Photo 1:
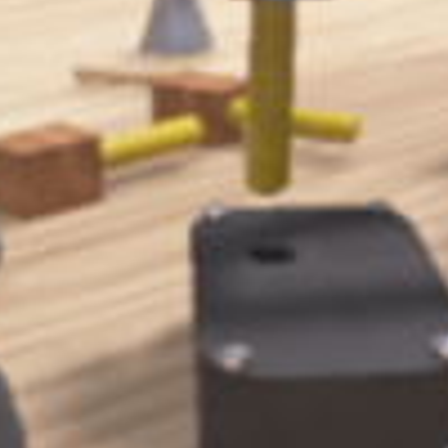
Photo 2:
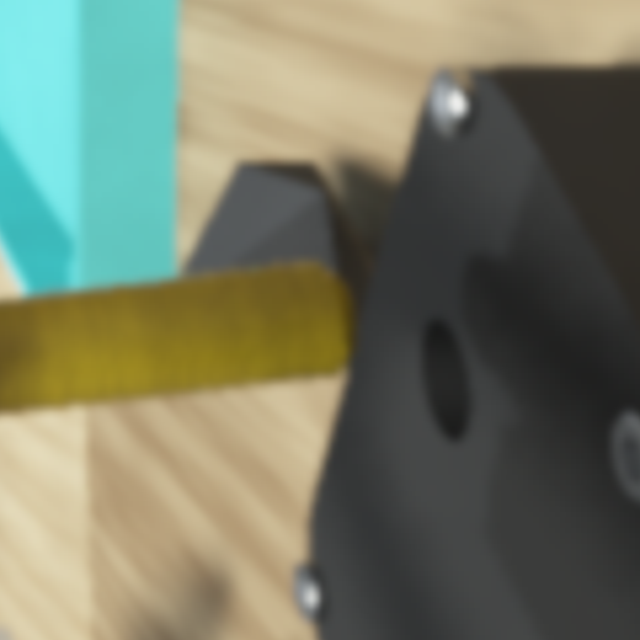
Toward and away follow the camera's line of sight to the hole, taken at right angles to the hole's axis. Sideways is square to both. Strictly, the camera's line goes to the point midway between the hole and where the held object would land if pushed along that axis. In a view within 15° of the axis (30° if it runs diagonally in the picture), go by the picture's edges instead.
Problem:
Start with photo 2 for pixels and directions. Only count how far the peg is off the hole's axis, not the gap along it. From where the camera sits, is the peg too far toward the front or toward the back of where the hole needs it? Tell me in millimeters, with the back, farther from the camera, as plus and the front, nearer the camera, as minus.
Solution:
-6 mm

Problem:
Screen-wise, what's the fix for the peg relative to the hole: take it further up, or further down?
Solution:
Take it further down on the screen.

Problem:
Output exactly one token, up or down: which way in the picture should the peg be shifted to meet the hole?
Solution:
down

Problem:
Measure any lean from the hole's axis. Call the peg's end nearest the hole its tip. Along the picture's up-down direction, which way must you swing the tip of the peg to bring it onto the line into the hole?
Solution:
Downward

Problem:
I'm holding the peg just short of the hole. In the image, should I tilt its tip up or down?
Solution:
Down
